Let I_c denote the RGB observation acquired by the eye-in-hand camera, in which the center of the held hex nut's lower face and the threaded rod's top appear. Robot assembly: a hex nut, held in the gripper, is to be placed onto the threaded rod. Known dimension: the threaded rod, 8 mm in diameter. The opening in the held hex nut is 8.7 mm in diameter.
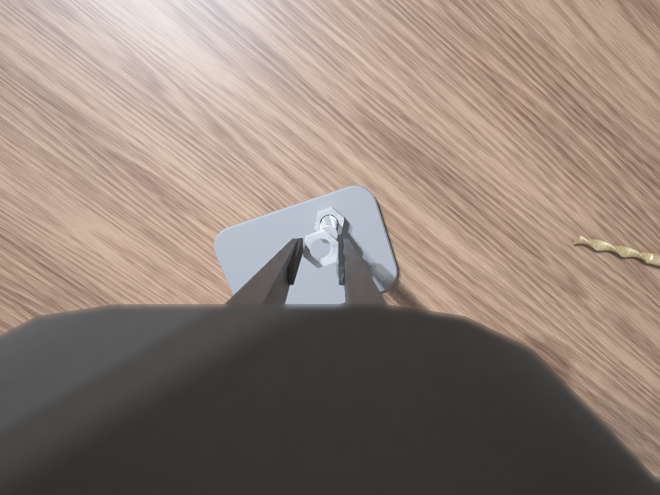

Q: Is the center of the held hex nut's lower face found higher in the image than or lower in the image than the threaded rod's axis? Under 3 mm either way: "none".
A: Lower
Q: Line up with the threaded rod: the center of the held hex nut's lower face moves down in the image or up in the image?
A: Up
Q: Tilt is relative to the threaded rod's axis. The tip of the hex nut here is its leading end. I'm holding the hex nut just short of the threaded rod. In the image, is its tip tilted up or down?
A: Down
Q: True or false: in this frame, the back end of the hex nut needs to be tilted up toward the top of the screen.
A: False
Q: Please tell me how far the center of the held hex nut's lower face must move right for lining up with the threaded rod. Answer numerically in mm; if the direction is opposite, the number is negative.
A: 3
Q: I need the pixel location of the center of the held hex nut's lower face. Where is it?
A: (319, 247)
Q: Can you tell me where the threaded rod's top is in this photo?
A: (328, 234)
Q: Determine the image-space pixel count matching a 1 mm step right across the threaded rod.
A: 2.4
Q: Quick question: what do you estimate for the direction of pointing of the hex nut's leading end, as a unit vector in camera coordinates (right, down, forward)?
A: [-0.13, -0.13, 0.98]
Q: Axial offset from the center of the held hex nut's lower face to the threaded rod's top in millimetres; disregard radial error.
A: Hard to tell when looking along the axis: roughly 0 to 13 mm. A side view would help.
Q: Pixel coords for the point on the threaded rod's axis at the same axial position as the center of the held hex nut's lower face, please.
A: (328, 238)
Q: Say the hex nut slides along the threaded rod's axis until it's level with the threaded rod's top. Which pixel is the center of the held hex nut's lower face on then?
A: (320, 243)
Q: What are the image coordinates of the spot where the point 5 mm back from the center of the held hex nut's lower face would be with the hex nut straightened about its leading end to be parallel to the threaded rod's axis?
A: (319, 250)
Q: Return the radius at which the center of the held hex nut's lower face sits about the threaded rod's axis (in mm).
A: 5
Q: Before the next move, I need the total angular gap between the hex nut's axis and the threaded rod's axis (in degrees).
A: 10
